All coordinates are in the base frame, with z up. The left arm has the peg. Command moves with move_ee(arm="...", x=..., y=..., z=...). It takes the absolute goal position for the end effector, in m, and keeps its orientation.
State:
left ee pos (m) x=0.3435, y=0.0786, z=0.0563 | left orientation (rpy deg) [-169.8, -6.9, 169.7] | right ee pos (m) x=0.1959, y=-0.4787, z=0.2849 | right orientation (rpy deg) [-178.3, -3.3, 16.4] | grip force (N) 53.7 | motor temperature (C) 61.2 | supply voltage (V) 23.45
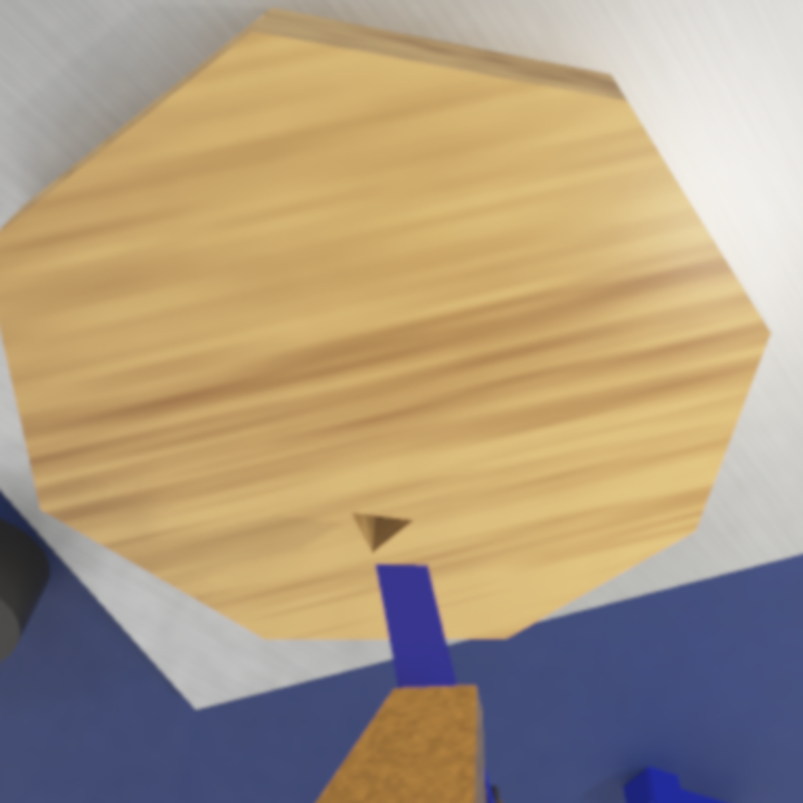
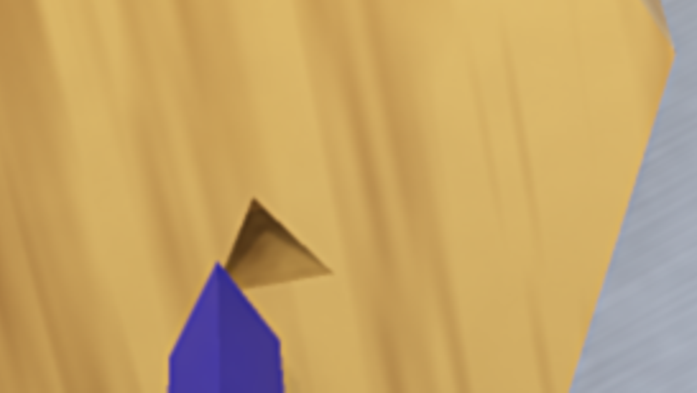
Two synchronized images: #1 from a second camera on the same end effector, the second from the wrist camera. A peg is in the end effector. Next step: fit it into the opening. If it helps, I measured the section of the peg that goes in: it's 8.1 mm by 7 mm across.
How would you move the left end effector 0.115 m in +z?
move_ee(arm="left", x=0.3435, y=0.0786, z=0.1713)
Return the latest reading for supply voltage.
23.45 V
